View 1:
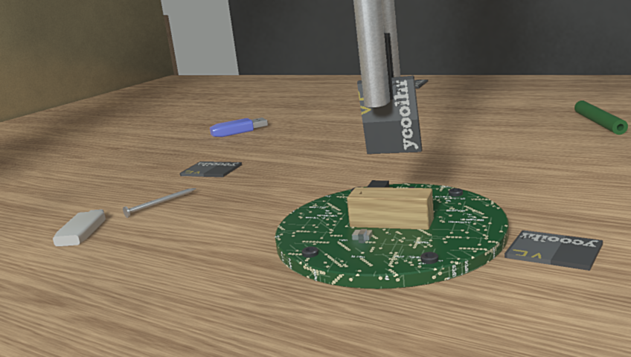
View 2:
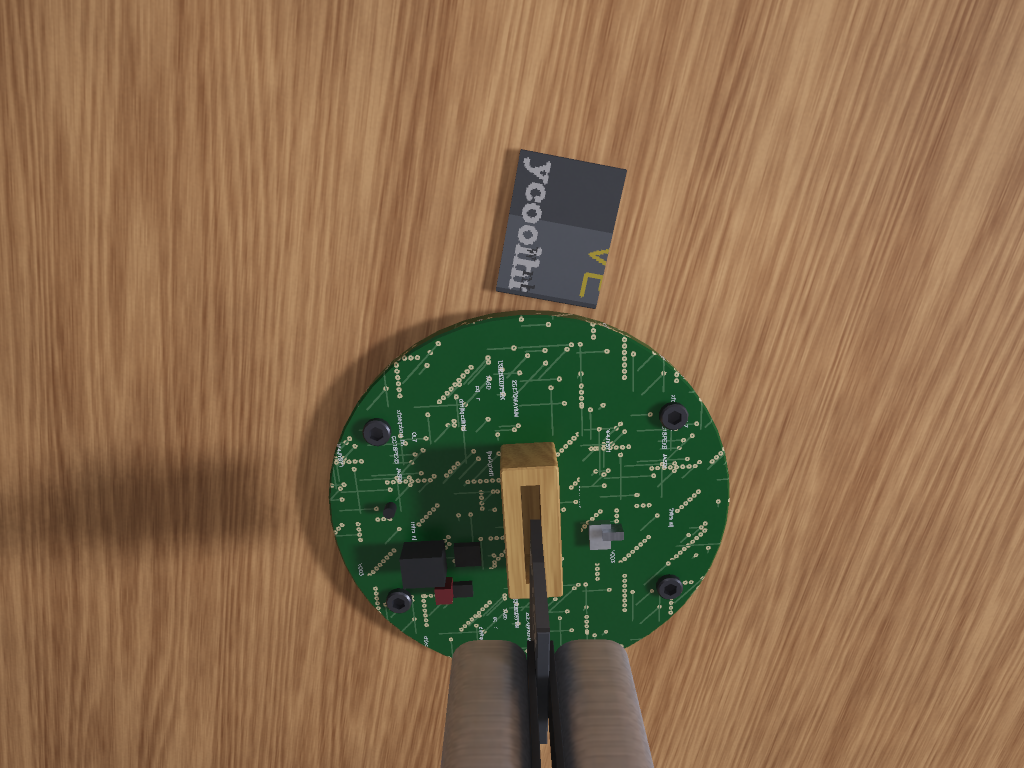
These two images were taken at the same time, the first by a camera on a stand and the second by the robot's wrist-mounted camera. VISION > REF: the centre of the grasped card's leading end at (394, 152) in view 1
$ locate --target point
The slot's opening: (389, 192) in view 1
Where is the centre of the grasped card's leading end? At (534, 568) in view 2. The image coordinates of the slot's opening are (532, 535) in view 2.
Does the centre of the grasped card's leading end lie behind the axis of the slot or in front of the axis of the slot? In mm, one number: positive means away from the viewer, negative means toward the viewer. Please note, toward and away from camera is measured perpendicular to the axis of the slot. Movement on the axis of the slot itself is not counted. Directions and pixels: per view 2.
-3.5
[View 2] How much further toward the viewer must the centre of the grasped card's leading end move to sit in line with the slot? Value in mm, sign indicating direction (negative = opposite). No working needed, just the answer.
-3.5
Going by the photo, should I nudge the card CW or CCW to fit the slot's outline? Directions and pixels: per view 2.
Nudge it 3° CCW.
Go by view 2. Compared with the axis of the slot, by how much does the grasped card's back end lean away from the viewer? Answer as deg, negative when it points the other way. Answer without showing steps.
3
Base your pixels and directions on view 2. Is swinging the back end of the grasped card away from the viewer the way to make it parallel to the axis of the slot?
no
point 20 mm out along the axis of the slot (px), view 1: (385, 149)
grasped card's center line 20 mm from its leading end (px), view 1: (388, 106)
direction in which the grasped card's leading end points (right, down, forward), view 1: [0.15, 0.94, 0.29]
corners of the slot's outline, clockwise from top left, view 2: (520, 486), (539, 485), (544, 582), (525, 583)
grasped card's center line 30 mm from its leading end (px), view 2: (541, 681)
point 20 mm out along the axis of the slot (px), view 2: (536, 587)
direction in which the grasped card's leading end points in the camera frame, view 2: [-0.01, -0.37, 0.93]
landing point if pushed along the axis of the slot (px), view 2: (531, 522)
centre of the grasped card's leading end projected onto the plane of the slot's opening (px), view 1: (397, 192)
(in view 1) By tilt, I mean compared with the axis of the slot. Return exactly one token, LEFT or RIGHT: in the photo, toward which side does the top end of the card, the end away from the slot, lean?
LEFT
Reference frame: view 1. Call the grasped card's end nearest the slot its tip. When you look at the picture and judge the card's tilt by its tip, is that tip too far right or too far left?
The tip is too far right.
